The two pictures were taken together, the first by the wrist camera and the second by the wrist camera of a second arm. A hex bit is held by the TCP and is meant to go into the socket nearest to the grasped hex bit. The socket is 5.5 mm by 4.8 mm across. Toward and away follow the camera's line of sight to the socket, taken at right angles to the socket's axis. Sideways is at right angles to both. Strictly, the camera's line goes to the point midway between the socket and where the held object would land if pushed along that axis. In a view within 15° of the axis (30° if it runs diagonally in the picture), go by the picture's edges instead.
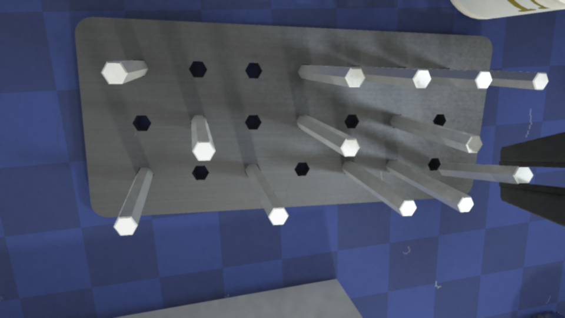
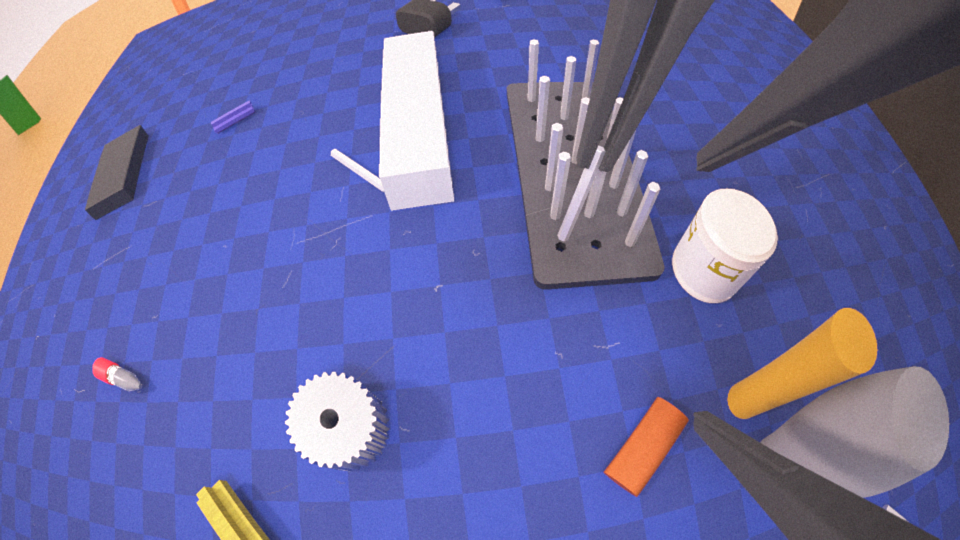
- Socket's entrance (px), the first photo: [434, 164]
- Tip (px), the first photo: [445, 169]
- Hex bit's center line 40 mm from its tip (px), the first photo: [509, 174]
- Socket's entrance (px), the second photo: [560, 246]
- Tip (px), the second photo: [562, 238]
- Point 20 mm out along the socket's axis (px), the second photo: [566, 220]
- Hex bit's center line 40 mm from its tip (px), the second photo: [594, 161]
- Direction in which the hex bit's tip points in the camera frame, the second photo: [-0.18, 0.66, 0.73]
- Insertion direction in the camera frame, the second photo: [0.04, 0.47, 0.88]
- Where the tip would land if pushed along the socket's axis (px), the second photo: [560, 246]
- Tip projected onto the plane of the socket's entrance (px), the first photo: [433, 164]
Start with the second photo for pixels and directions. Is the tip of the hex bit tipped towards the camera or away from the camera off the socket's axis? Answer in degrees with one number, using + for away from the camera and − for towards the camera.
-17
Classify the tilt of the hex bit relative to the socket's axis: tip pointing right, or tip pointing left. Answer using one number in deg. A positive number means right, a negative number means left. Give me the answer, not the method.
-9
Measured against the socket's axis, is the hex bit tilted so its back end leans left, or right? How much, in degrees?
Right, 9°
